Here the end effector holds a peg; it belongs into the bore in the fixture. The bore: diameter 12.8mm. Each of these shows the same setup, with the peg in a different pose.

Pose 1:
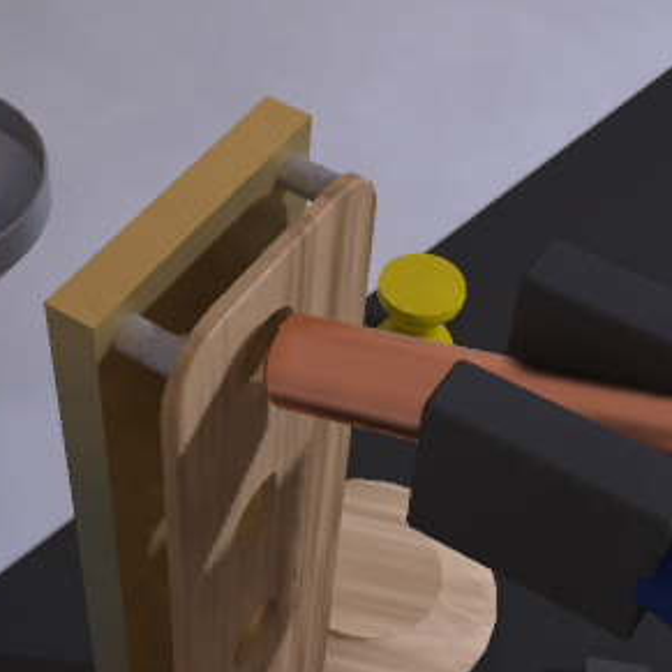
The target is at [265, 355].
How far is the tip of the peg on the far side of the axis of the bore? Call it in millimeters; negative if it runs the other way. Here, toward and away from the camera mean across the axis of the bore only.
-3.8
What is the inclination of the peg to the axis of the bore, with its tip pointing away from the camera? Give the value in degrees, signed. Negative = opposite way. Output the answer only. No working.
7
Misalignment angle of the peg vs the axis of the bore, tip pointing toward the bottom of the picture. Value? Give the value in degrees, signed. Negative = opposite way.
13

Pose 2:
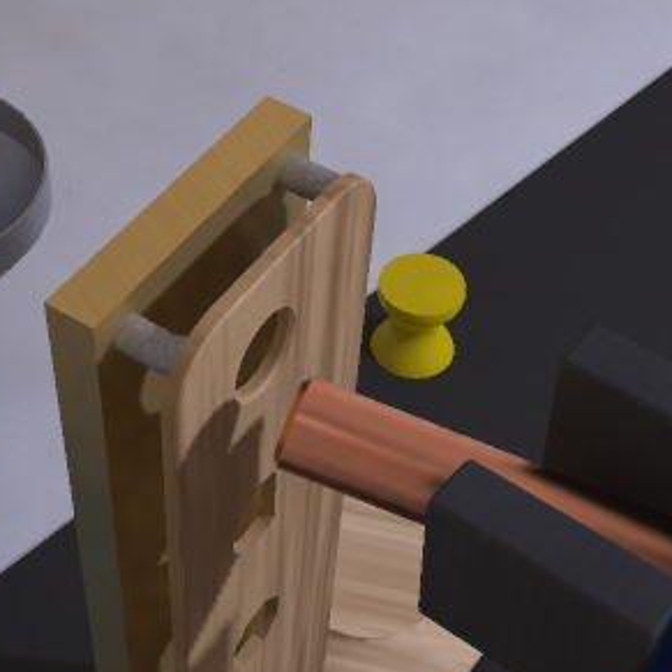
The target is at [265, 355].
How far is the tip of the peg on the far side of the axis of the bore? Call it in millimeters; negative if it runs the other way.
-4.5
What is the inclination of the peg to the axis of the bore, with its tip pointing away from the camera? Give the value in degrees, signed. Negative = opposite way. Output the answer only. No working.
-16
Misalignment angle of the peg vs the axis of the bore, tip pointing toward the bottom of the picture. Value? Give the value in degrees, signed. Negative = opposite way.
6

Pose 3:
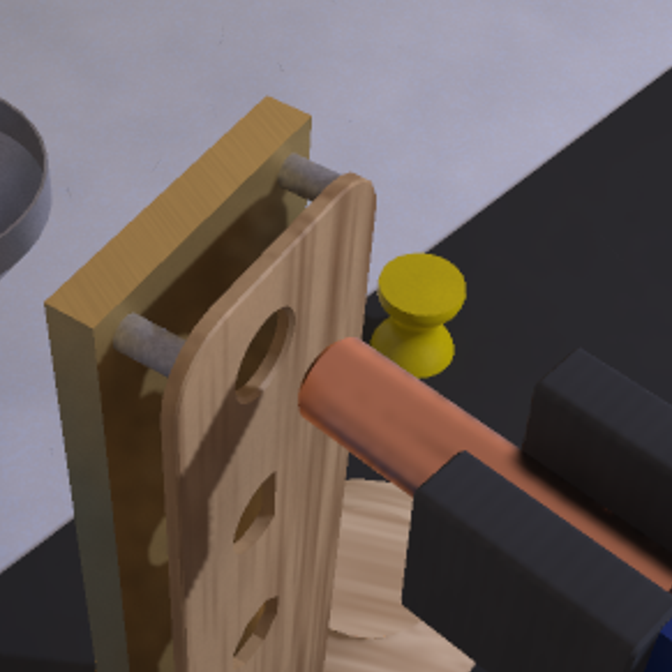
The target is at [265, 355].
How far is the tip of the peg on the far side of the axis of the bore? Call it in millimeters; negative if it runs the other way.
-0.8
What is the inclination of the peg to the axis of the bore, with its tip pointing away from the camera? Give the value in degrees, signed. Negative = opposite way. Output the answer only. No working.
8
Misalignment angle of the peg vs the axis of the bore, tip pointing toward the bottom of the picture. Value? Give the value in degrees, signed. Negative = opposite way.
-7

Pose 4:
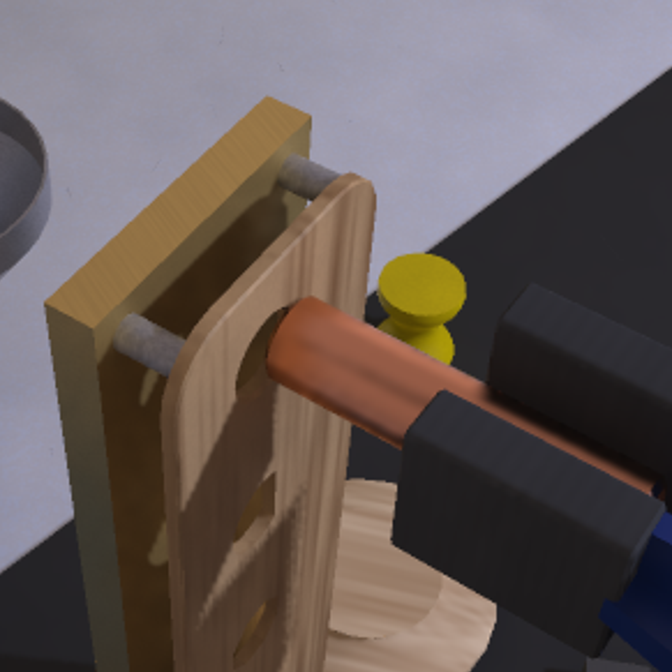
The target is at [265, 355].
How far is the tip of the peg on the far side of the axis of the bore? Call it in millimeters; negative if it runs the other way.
2.8
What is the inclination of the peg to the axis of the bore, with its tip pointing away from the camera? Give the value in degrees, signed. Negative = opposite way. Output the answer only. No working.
2
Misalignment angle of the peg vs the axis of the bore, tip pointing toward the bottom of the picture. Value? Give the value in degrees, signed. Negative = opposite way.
-1

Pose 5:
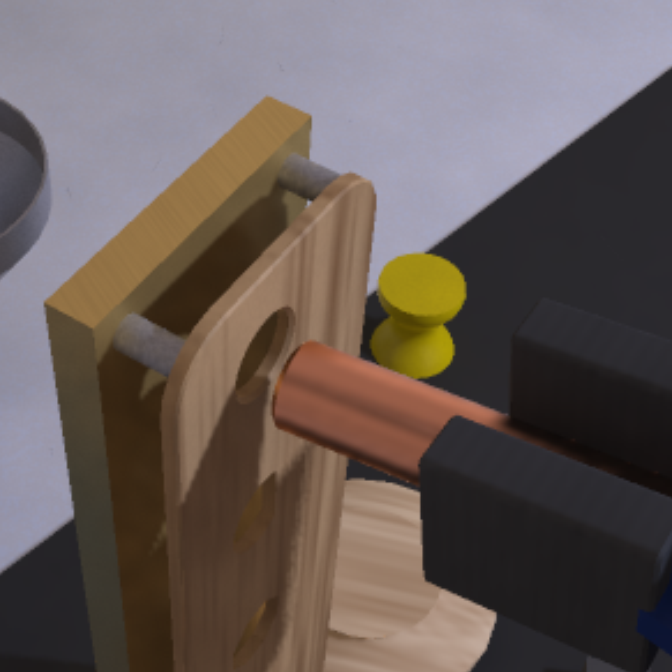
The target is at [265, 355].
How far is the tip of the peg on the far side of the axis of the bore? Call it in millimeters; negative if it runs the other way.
0.3
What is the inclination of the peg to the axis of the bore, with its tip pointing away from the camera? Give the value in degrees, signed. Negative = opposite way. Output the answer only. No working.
-2
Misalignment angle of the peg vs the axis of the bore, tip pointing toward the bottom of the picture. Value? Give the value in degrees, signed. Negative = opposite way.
6

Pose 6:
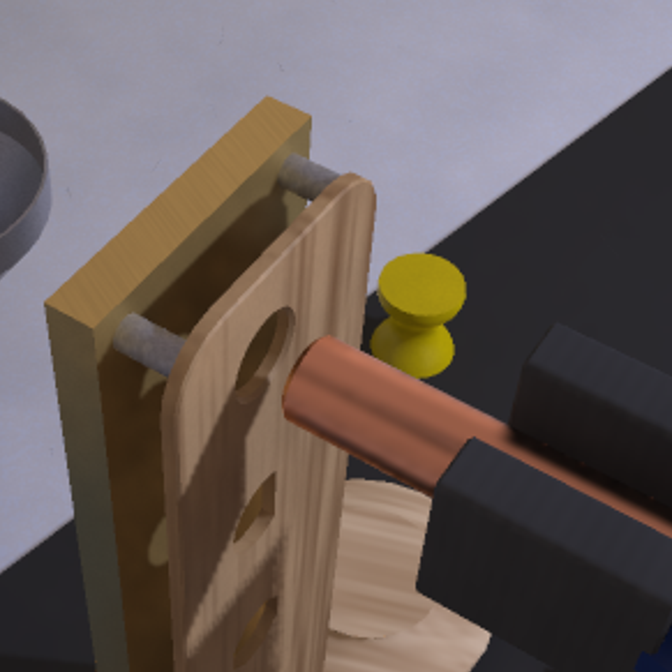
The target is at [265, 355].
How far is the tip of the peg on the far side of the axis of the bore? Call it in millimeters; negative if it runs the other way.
0.0
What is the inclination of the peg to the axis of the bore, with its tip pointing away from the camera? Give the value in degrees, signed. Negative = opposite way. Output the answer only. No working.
0
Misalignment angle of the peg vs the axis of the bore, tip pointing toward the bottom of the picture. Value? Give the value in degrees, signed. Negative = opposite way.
0

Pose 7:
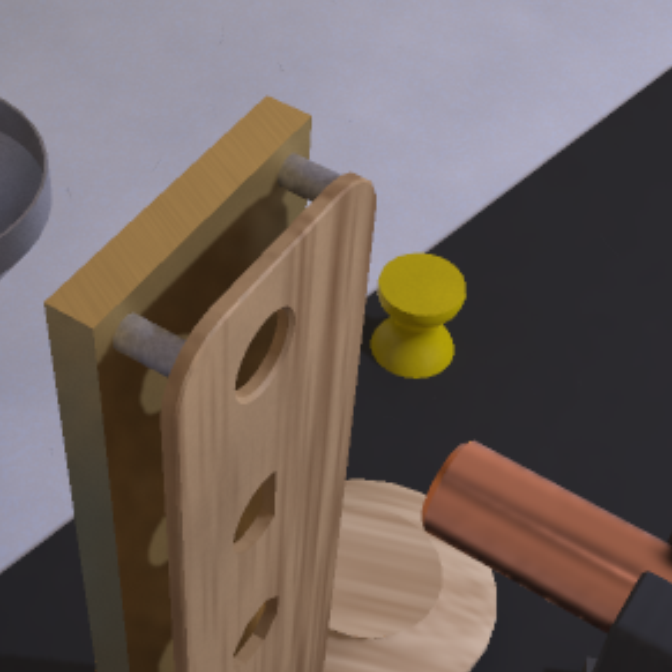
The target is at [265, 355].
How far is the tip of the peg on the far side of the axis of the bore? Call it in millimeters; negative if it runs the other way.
-5.9
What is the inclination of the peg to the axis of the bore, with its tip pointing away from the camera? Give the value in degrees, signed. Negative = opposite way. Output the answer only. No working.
1
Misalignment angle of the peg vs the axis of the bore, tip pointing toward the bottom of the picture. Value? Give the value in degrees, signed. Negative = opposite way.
-1

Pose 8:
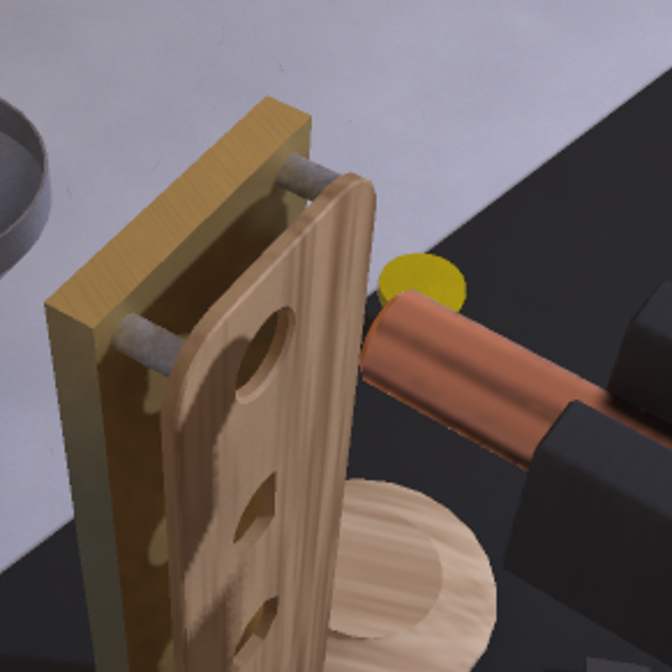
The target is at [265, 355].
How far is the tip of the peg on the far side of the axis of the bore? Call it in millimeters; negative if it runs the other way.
-10.4
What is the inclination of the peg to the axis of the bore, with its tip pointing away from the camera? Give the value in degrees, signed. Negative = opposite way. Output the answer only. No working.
1
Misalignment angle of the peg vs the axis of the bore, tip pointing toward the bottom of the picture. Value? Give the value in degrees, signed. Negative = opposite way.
-2
